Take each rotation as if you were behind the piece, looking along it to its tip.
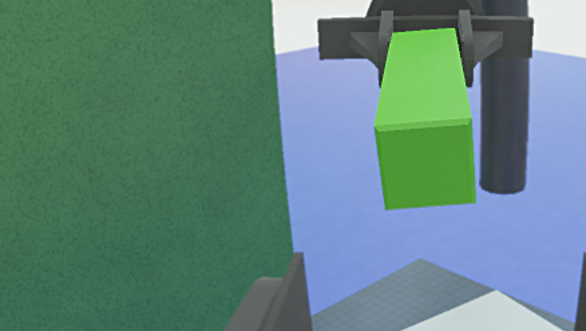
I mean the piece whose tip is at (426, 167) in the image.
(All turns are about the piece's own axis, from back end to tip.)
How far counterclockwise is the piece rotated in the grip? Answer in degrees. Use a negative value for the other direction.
-4
